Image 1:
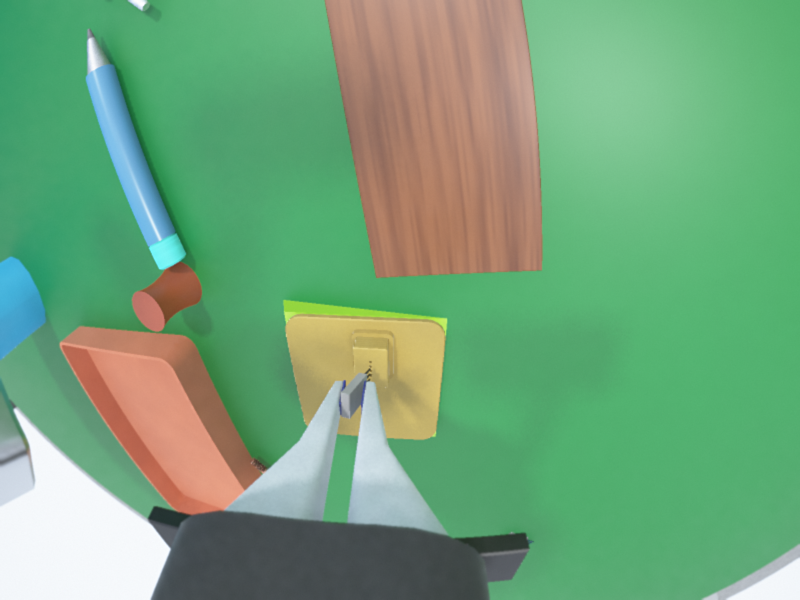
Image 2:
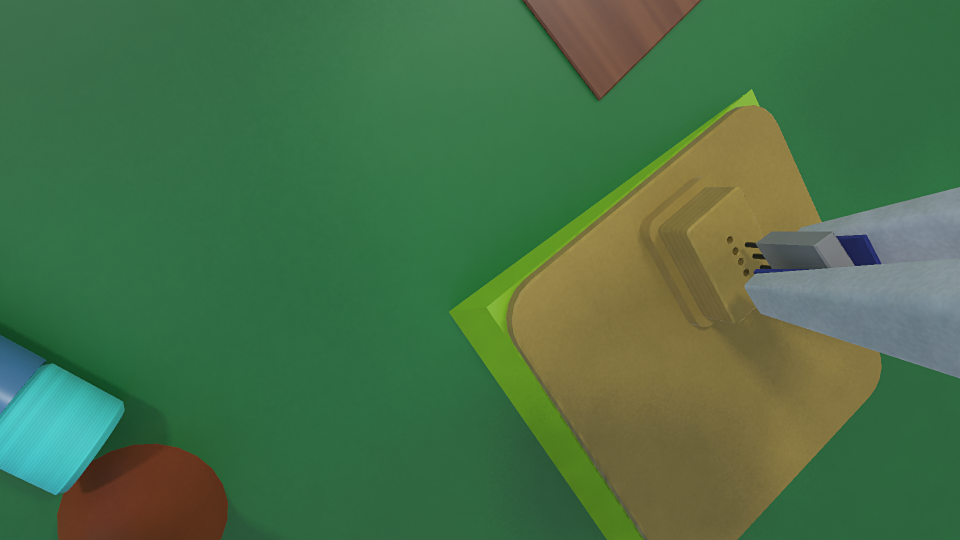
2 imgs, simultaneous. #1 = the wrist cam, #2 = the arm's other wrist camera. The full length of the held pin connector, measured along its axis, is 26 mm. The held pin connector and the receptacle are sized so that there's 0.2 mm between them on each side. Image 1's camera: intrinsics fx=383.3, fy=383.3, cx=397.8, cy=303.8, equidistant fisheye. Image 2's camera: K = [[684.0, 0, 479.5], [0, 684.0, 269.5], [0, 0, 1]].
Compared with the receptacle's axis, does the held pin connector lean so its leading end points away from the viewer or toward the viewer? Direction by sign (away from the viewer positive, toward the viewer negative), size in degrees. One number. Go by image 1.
+11
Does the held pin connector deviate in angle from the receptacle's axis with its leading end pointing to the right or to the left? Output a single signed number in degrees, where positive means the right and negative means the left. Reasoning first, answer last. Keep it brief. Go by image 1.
Leading end at [369, 376]
20 mm back along its center line: [351, 399]
If it were straight, that would be at [363, 409]
The difference has a component of 14.0 px to the left
At about 2.54 px/mm, that's 14.0 / 2.54 = 5.5 mm
Its back end leans asin(5.5 / 20) = 16° that way, so its leading end points to the right
So: +16
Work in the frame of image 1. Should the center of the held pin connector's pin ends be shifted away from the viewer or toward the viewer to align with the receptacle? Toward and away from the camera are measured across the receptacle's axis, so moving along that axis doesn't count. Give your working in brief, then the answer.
Image 1: leading end at [369, 376], receptacle at [370, 369]
Image 2: leading end at [758, 261], receptacle at [738, 256]
Let g be the gap along the axis, d the offset away from image 1's camera, and s the offset to the right in image 1
s ≈ 0.2 mm
In image 1 it looks 3.4 mm out along the axis: 0.66 g + 0.75 d = 3.4
In image 2 it looks 0.5 mm across the axis (down is positive): 0.86 d - 0.52 s = 0.5
Solving: g = 4.4 mm, d = 0.7 mm
So: Toward
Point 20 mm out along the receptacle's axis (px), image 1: [364, 400]
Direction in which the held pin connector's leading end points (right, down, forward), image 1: [0.30, -0.28, 0.91]
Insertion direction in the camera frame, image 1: [0.07, -0.51, 0.86]
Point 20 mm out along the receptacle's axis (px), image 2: [830, 266]
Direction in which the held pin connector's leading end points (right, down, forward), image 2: [-0.08, -0.06, 0.99]
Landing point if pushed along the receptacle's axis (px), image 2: [740, 259]
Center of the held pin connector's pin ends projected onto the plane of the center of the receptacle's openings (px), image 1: [370, 370]
